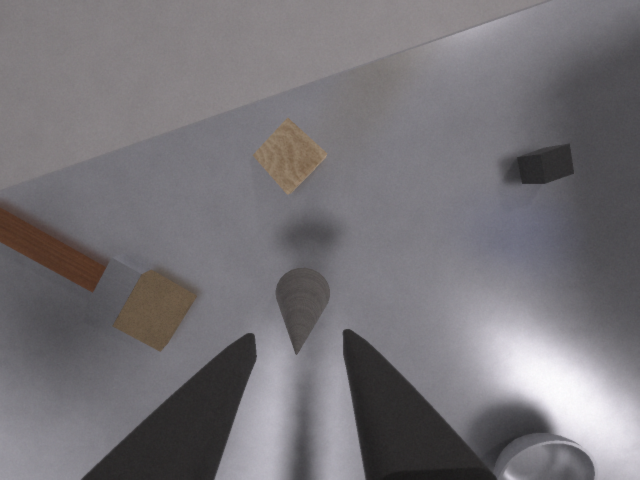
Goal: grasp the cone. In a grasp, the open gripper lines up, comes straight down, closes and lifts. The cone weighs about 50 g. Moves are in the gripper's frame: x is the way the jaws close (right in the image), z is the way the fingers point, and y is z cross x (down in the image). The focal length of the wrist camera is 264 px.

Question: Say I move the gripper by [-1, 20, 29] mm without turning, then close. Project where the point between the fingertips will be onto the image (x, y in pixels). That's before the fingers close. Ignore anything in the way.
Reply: [302, 345]

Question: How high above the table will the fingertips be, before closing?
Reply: 78 mm

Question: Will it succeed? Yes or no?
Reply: Yes

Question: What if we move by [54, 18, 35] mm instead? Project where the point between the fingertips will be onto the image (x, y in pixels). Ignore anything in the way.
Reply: [389, 334]

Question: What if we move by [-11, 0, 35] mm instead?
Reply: [285, 311]

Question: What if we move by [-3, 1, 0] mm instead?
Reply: [293, 346]

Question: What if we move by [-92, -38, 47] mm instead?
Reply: [152, 251]

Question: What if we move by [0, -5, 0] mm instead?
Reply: [298, 334]

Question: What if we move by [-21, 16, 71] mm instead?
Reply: [277, 309]

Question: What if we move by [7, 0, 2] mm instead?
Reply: [313, 342]
